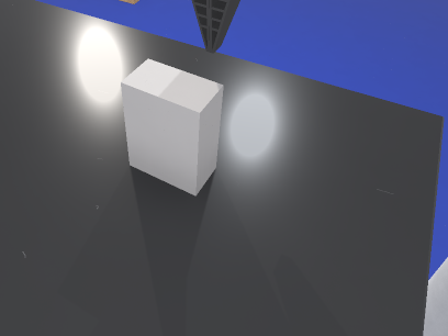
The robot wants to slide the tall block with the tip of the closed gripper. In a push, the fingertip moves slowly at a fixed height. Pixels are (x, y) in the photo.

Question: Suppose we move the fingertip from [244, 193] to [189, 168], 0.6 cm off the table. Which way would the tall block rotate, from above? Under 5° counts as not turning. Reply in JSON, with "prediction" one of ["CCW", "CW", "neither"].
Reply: {"prediction": "neither"}
